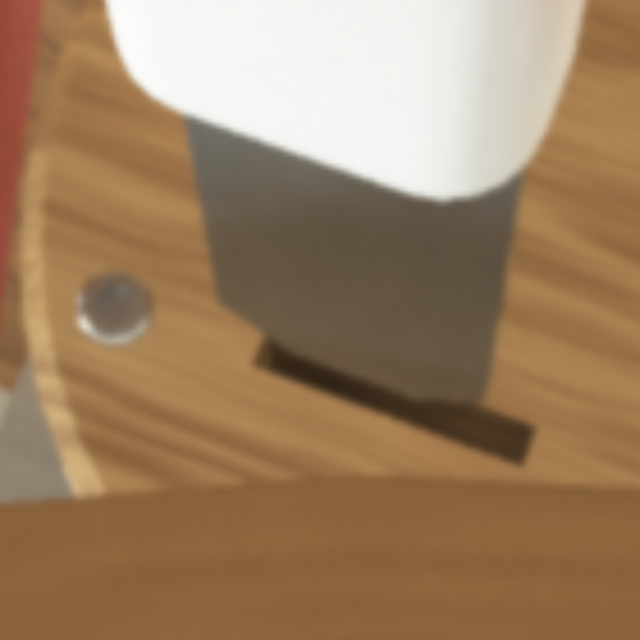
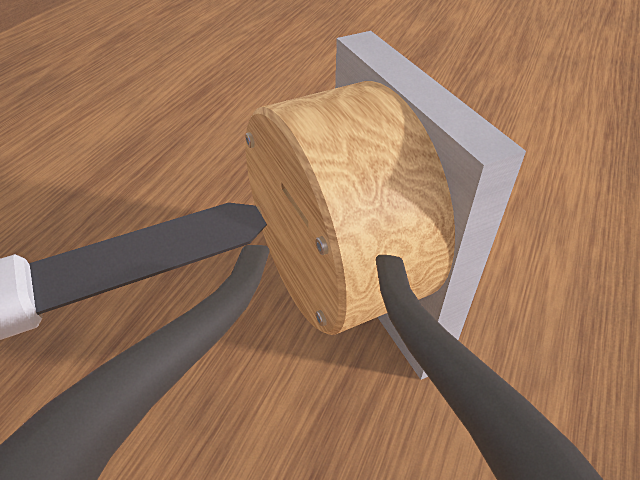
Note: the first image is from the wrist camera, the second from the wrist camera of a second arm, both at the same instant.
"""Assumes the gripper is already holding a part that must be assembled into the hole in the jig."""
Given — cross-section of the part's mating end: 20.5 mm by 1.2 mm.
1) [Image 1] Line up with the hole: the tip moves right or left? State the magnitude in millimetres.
3.1 mm right

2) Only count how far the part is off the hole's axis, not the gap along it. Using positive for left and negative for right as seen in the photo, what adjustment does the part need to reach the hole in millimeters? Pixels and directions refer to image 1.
-3.1 mm

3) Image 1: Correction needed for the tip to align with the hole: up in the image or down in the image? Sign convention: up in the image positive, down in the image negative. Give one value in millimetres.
1.3

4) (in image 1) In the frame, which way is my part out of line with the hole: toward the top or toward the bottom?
bottom

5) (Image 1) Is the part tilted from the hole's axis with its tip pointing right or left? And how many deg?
0°

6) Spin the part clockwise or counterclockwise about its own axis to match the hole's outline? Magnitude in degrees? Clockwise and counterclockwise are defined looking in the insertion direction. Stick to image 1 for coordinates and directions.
0°

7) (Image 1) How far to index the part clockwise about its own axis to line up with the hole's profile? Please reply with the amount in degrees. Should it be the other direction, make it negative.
0
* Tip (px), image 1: (353, 372)
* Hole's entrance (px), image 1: (393, 396)
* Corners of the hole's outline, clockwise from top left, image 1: (267, 326), (537, 426), (522, 467), (251, 366)
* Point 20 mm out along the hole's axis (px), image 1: (395, 331)
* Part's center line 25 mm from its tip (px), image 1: (352, 280)
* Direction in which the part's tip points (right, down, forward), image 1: [0.05, 0.36, 0.93]
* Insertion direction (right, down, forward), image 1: [0.05, 0.36, 0.93]
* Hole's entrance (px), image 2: (294, 204)
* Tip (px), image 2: (261, 215)
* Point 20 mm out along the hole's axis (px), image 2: (240, 221)
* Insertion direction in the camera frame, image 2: [0.90, -0.31, 0.31]
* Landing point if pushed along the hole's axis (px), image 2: (297, 203)
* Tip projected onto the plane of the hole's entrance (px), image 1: (354, 413)
